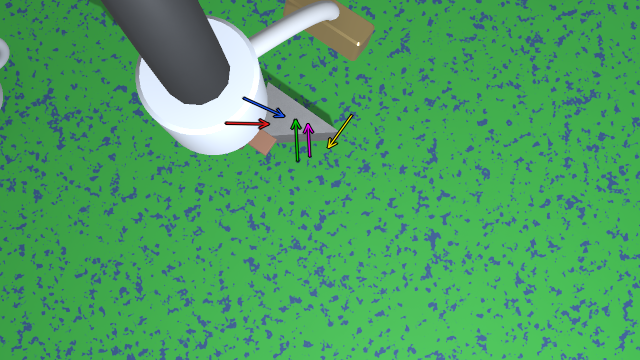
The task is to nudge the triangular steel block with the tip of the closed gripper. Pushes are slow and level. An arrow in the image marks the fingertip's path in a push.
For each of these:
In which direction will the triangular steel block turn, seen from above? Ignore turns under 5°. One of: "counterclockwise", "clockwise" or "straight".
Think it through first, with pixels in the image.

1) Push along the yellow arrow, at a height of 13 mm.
Center of mass: (287, 121)
Path: (351, 115) to (328, 147)
Looking along the push, its line passes 48 mm left of the center of mass.
Pushing on the left turns it clockwise.
Answer: clockwise
